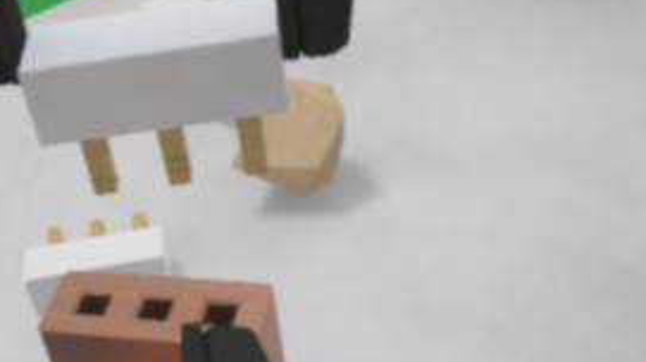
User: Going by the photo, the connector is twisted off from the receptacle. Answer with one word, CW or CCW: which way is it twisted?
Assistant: CCW
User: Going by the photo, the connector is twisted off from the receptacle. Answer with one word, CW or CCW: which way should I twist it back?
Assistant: CW
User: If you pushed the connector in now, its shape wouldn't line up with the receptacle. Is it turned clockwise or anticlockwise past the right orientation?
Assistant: It's turned anticlockwise past it.
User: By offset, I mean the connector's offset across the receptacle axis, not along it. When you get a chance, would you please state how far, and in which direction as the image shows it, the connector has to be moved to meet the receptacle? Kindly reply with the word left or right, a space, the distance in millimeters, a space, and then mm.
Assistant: left 9 mm
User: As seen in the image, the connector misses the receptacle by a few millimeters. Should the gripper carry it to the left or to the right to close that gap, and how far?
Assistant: To the left, 9 mm
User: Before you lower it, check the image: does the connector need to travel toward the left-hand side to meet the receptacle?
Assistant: Yes
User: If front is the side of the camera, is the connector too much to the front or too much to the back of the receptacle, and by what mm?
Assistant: Too much to the front, 4 mm.
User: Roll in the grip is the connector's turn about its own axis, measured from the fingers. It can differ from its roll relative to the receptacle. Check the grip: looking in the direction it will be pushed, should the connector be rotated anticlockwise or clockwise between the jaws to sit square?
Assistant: It should be rotated clockwise between the jaws.
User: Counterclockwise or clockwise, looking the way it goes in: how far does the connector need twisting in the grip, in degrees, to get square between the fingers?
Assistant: clockwise, 4 degrees
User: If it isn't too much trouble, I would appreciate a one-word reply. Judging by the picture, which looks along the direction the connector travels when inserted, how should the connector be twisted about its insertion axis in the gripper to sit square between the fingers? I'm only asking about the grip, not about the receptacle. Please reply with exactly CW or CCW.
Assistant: CW
